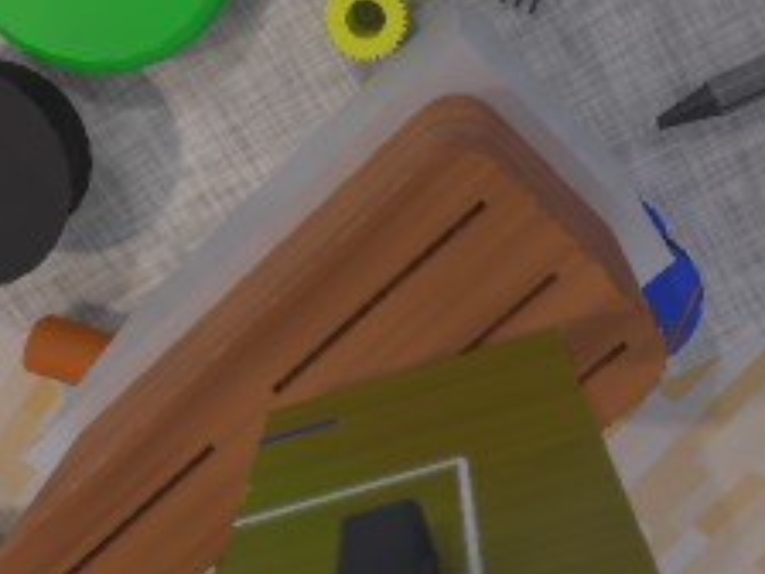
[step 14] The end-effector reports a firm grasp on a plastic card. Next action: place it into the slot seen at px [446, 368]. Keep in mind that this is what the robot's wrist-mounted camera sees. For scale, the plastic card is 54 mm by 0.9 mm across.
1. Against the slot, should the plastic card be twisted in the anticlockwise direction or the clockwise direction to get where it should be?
anticlockwise
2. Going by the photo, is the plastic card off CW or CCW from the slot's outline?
It's off 27° CW.
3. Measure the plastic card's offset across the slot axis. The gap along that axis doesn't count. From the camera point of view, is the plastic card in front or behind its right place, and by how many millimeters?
In front, 2 mm
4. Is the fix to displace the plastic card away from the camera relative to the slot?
Yes
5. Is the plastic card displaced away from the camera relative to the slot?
No
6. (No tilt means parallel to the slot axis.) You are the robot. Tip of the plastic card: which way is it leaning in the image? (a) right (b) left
b
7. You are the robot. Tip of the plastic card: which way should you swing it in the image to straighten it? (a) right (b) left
a
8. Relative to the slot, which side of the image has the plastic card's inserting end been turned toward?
Left
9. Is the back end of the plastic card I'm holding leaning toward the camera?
Yes.
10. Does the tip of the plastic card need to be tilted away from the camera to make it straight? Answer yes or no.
no
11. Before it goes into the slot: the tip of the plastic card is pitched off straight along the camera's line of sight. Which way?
Away from the lens
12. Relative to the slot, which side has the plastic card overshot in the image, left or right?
Left
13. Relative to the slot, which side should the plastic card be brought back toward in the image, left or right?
Right
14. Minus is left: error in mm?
-6 mm
